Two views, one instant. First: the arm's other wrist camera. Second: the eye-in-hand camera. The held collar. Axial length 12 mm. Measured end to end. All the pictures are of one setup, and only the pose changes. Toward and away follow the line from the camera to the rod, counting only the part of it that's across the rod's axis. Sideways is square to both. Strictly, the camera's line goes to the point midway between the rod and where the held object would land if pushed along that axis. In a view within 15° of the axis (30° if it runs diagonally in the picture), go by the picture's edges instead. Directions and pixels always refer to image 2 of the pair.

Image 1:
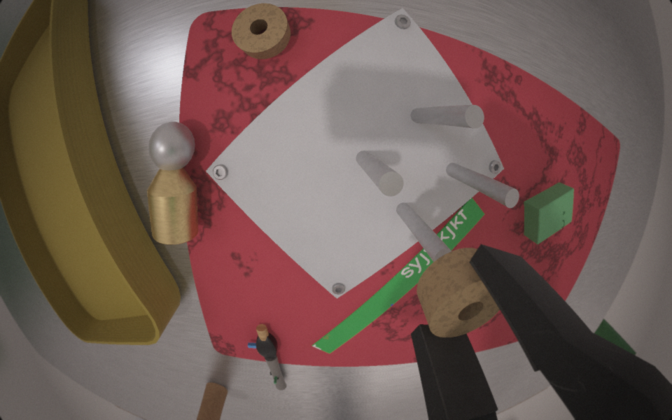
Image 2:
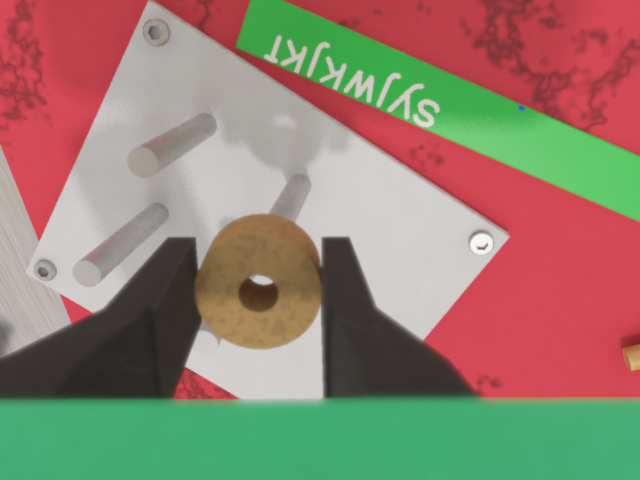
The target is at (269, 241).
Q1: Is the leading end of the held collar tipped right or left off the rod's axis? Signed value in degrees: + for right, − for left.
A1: -6
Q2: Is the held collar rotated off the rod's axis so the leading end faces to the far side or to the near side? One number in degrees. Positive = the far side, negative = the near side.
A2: +4
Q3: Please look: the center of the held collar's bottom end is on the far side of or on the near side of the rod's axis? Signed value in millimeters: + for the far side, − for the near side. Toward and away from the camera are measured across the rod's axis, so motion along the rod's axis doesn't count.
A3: +1
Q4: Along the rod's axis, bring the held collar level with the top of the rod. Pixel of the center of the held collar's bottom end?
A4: (274, 247)
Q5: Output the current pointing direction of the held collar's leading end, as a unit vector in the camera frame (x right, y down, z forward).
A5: [-0.01, -0.35, 0.94]

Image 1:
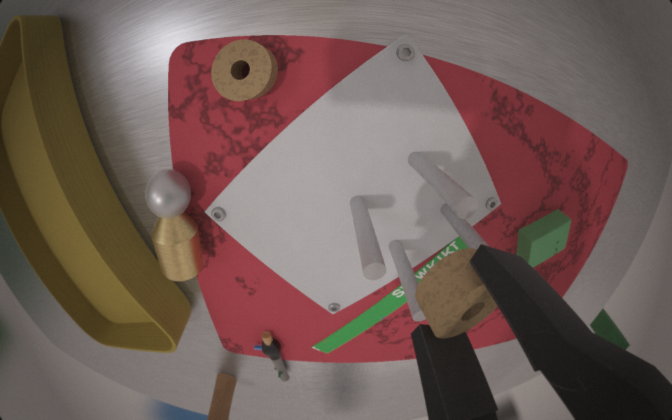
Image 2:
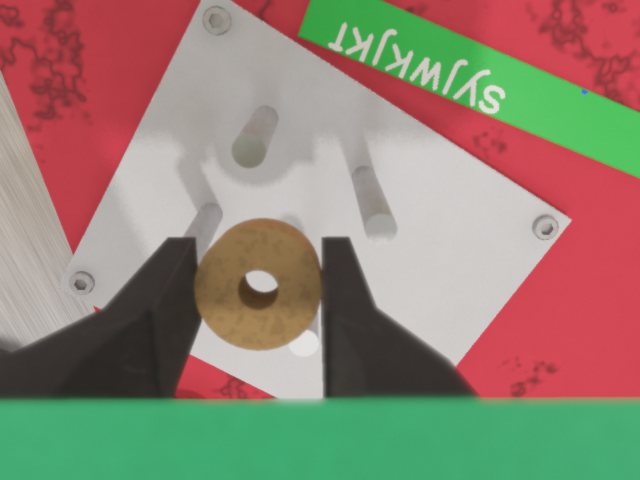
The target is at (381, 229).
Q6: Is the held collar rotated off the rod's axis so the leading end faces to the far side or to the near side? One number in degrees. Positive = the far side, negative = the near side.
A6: +10
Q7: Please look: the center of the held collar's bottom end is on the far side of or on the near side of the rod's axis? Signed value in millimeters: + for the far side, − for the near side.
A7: +6
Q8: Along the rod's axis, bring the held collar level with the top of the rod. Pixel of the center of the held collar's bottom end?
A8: (266, 261)
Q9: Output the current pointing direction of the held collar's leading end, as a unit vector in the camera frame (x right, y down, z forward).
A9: [-0.01, -0.19, 0.98]

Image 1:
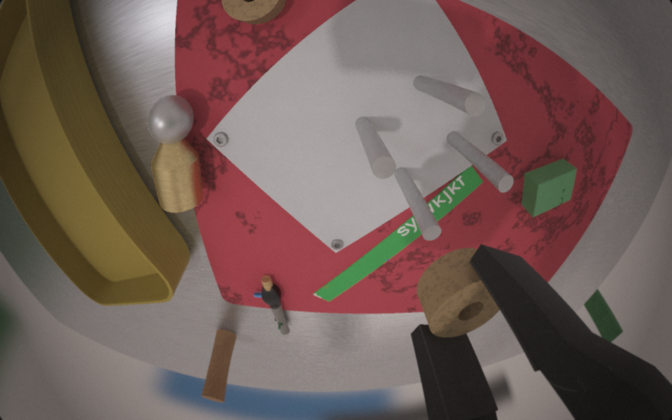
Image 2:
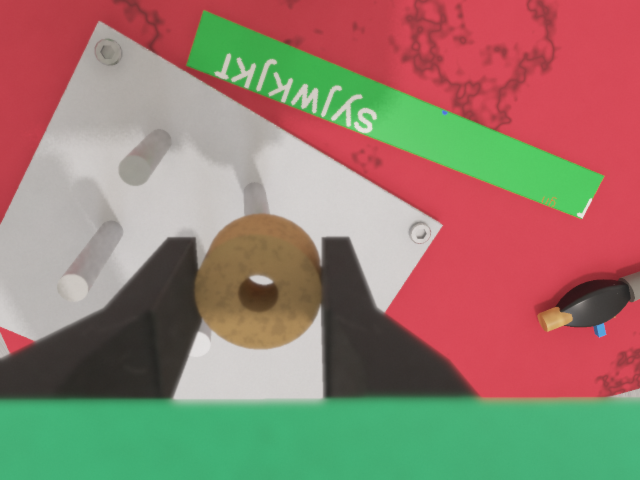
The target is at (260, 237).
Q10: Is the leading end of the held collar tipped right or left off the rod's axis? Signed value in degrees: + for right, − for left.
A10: +7
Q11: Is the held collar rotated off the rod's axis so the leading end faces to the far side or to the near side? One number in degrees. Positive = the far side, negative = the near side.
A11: -1
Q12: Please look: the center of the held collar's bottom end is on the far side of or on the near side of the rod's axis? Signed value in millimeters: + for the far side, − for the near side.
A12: 0
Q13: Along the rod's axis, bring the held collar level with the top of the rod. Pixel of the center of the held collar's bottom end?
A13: (260, 237)
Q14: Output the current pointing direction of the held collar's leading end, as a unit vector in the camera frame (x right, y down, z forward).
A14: [-0.01, -0.35, 0.94]

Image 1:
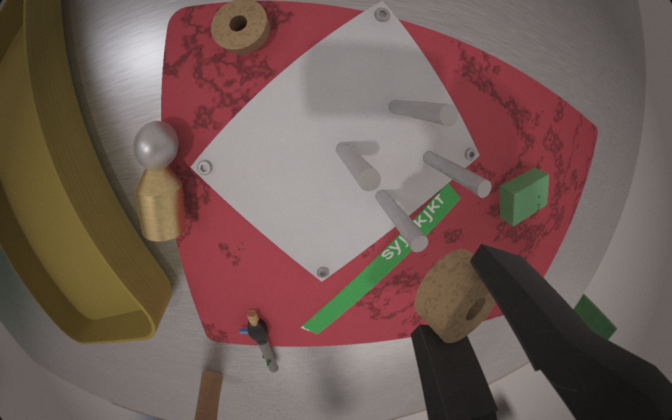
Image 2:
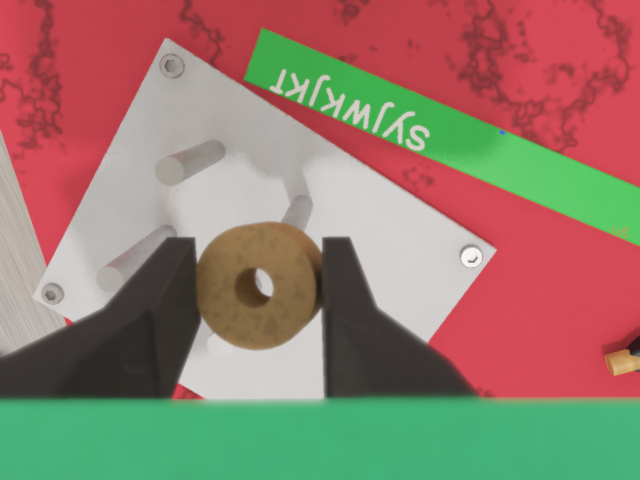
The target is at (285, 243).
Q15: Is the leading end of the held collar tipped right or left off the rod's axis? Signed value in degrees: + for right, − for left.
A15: +12
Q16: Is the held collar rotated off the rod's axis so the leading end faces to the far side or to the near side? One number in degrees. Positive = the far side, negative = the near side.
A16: +6
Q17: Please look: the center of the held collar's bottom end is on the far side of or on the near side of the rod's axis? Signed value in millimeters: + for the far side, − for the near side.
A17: +1
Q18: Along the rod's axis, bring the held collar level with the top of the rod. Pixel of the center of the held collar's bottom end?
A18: (285, 249)
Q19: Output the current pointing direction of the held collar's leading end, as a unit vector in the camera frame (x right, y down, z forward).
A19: [0.20, -0.08, 0.98]

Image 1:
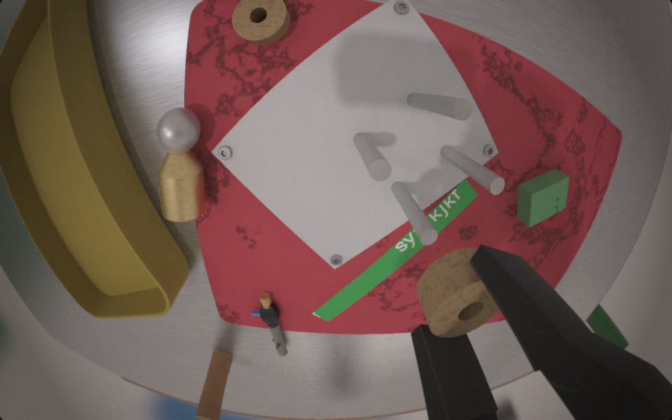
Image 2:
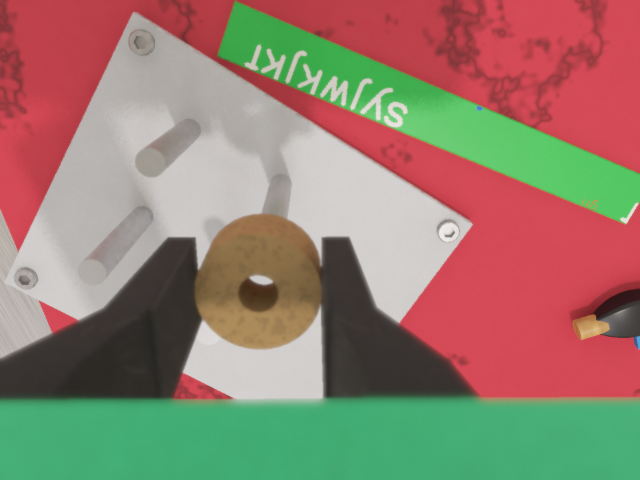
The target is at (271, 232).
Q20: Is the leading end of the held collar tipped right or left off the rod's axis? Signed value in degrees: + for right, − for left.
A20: 0
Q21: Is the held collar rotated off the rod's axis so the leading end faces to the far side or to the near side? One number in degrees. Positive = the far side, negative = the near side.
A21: 0
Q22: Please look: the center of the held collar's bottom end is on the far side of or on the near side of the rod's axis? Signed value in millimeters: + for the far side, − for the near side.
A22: 0
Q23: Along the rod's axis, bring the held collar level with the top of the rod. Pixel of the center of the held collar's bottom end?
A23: (271, 232)
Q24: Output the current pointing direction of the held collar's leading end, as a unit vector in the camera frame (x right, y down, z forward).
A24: [-0.01, -0.35, 0.94]
